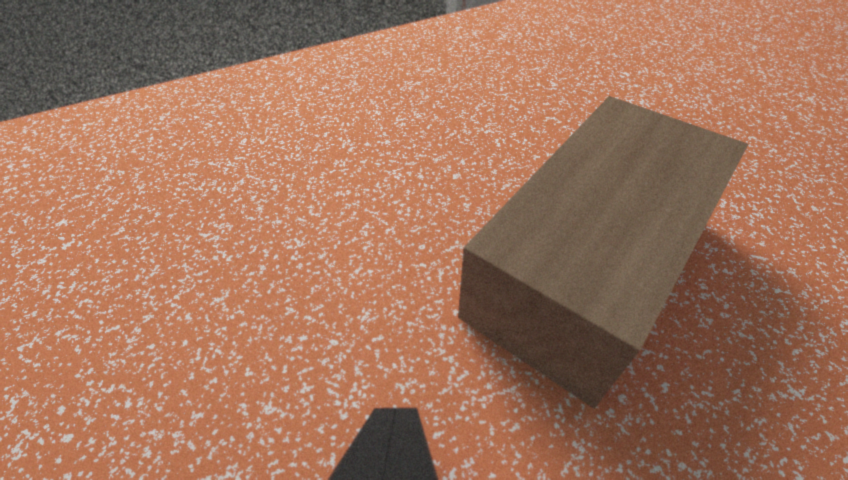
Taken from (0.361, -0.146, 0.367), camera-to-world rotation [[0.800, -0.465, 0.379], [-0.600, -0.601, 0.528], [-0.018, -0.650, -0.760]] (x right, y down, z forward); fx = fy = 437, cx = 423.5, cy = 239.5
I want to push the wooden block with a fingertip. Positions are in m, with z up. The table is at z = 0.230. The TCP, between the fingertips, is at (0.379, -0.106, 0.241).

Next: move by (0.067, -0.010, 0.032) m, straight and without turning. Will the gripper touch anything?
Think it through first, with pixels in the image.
Path of the gripper's tip: (396, 417) to (612, 256)
Height above the table: 0.011 m to 0.043 m
After 0.046 m, a finger hits the wooden block at (551, 307).
Answer: Yes
